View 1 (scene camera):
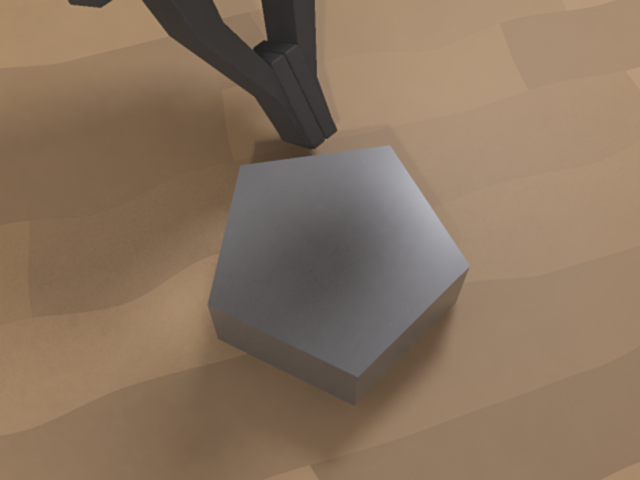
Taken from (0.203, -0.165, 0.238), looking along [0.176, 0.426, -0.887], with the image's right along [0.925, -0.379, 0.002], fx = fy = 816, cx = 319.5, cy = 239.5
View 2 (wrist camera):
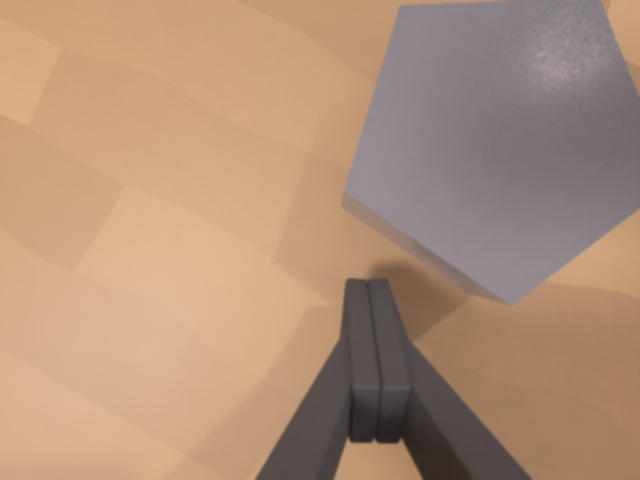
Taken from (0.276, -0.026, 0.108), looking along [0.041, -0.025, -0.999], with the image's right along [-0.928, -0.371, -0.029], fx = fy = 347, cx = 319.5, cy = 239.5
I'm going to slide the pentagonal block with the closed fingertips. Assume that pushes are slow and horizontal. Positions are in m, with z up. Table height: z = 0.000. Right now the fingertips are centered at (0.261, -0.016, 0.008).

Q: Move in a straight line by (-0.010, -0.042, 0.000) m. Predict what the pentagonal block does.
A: It slides along with almost no turn.

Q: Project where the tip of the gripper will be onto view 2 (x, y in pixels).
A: (452, 181)
